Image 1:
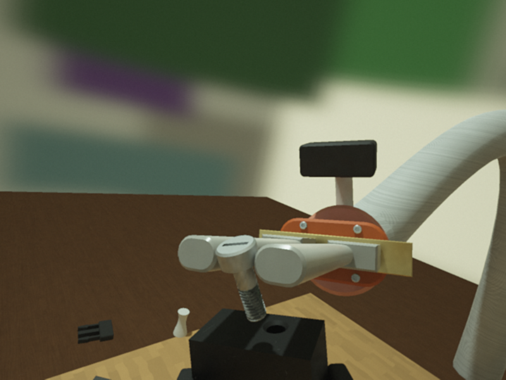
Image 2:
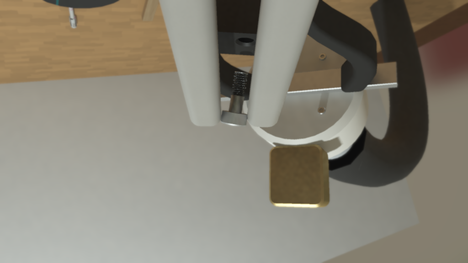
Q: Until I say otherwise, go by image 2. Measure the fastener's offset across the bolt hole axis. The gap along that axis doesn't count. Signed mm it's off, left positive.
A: 0.7 mm

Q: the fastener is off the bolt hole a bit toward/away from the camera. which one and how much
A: away, 11.2 mm

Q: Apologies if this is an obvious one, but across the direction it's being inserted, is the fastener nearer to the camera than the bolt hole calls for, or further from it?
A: further

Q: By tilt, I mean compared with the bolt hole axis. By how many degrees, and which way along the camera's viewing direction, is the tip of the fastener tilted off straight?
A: 14.6° toward the camera

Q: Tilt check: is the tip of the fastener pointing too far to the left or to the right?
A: right

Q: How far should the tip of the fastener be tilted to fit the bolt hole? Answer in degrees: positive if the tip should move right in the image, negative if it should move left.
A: -4.4°
